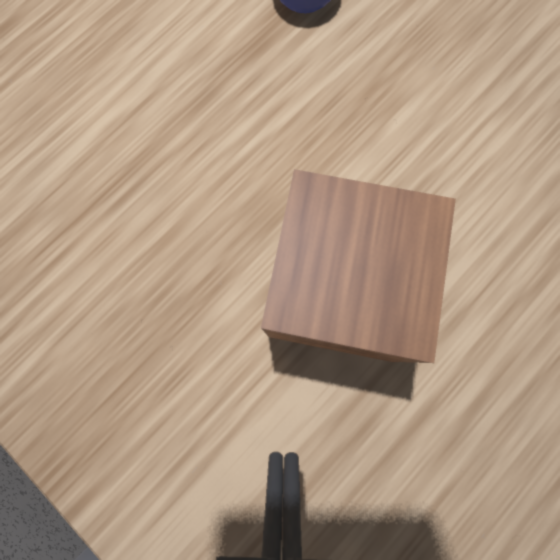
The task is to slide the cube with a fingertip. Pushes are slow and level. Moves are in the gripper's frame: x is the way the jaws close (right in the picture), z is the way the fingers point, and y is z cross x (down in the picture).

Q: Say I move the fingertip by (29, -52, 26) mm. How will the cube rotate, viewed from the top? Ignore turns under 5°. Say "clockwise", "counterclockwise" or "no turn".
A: counterclockwise
